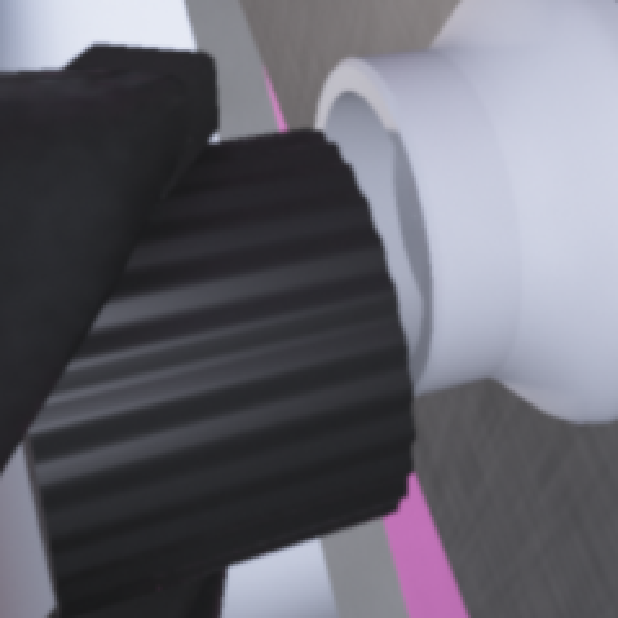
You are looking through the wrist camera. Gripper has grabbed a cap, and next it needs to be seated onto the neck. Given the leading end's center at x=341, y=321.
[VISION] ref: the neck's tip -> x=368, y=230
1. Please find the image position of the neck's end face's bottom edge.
x=400, y=392
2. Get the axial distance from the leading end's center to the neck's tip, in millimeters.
4 mm
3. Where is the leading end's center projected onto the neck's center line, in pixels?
x=329, y=237
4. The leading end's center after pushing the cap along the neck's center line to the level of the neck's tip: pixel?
x=379, y=312
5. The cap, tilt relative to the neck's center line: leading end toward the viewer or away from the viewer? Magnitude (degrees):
toward, 1°
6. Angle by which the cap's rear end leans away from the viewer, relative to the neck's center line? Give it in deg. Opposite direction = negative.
+1
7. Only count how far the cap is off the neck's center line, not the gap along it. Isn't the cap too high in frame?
No
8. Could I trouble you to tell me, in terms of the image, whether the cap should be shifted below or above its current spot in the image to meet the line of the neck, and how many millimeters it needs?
Above, 9 mm
